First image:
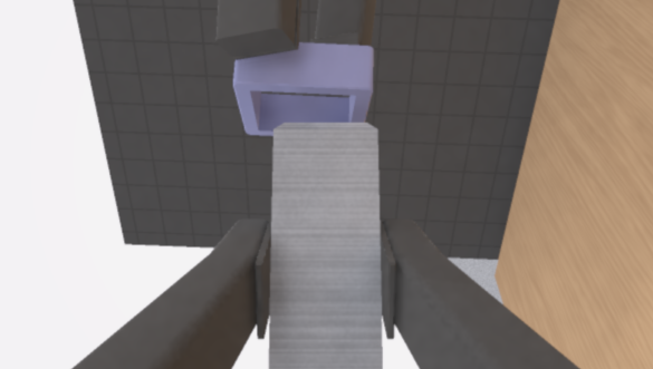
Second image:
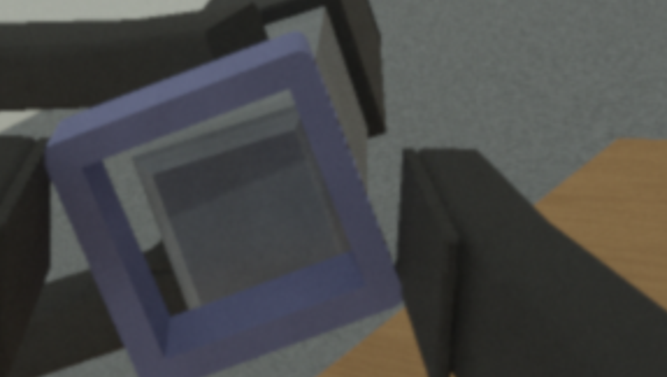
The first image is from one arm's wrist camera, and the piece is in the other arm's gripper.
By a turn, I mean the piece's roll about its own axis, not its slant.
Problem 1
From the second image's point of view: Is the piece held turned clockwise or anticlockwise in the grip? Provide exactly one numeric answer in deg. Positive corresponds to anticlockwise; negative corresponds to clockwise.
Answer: 23

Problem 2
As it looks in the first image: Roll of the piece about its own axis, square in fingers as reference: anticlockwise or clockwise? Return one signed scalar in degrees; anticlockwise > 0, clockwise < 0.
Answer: -23

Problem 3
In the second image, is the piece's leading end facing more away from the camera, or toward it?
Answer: away

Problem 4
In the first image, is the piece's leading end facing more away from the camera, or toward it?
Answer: toward

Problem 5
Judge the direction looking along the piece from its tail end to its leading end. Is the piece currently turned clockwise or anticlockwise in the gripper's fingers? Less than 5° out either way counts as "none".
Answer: anticlockwise
